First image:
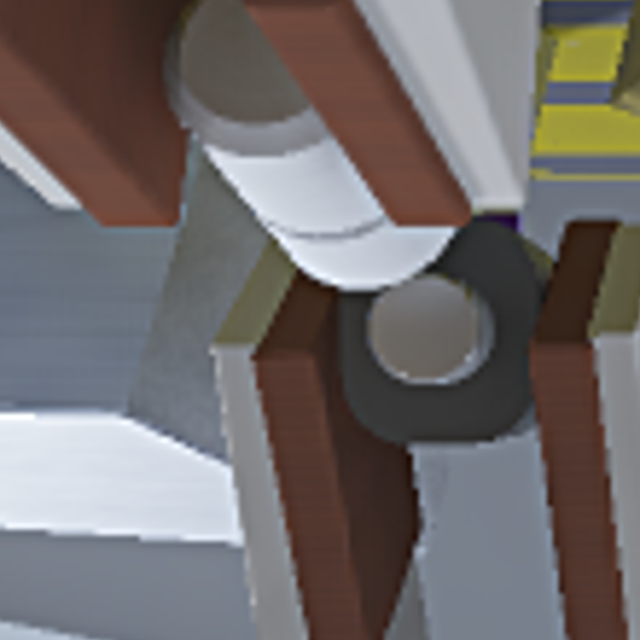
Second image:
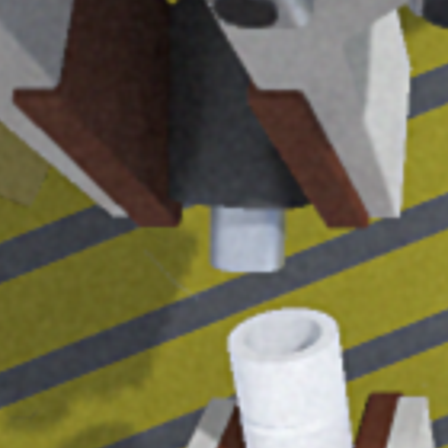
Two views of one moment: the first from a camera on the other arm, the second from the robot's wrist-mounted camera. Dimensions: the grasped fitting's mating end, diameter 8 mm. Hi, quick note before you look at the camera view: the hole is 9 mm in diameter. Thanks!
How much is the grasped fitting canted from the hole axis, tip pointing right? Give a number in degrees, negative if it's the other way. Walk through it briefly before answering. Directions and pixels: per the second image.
Tip at [247, 265]
10 mm back along its center line: [249, 176]
If it were straight, that would be at [234, 183]
The difference has a component of 16.2 px right
At about 9.62 px/mm, that's 16.2 / 9.62 = 1.7 mm
Its back end leans asin(1.7 / 10) = 10° that way, so its tip points left
Answer: -10
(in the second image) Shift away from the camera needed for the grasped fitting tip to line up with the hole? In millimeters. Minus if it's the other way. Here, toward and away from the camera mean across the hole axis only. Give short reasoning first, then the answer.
The second image: tip at [247, 265], hole at [283, 335]
The first image: tip at [423, 328], hole at [369, 200]
Let g be the gap along the axis, d the offset away from the second image's camera, and s the offset to the right in the second image
s ≈ -2.7 mm
In the second image it looks 8.3 mm out along the axis: 0.87 g + 0.5 d + 0.01 s = 8.3
In the first image it looks -1.9 mm across the axis (right is positive): 0.8 d - 0.6 s = -1.9
Solving: g = 12.1 mm, d = -4.4 mm
Answer: 4.4
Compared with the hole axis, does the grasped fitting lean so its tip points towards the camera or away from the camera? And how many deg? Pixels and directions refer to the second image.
15° towards
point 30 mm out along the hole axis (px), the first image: [463, 339]
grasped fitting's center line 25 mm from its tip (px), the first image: [471, 334]
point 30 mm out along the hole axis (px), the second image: [247, 97]
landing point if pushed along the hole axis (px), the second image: [262, 358]
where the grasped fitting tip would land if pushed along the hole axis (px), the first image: [381, 270]
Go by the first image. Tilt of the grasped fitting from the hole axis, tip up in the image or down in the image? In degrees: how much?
17° down
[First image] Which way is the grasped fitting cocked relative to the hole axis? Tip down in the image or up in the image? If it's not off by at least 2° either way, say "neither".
down
